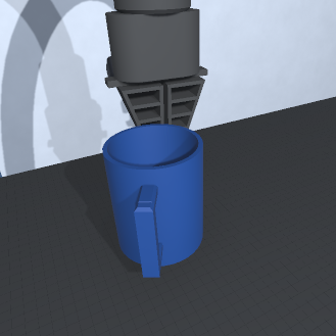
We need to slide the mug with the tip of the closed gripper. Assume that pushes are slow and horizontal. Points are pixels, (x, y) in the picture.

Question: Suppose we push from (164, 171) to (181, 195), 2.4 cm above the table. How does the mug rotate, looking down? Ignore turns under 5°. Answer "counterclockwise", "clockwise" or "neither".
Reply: clockwise
